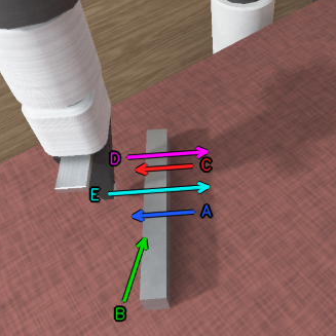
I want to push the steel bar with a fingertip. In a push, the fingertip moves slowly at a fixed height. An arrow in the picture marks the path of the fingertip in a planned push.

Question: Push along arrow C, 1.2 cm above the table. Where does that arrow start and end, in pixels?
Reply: From [191, 166] to [137, 169]

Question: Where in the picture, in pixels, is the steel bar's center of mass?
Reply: [157, 209]

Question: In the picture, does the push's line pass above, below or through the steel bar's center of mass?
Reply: Above it

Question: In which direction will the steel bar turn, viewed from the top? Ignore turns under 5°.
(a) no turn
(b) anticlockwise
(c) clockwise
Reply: b
